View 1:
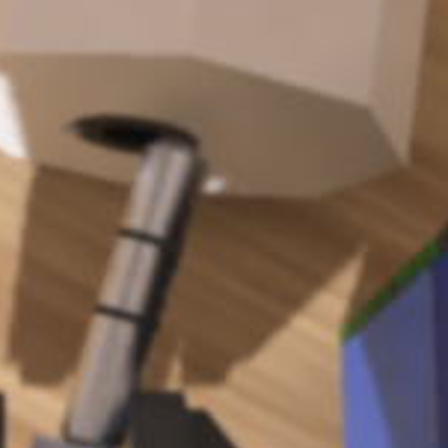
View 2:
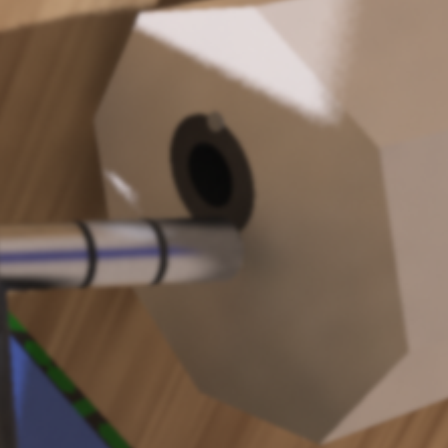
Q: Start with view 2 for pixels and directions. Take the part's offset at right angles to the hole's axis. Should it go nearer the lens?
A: No
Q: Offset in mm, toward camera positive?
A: 2.1 mm
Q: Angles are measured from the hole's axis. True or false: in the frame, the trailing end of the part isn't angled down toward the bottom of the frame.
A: True
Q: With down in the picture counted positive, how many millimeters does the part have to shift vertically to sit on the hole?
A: -7.5 mm
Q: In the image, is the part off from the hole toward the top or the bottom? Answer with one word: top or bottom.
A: bottom
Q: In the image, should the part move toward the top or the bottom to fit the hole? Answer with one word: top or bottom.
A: top
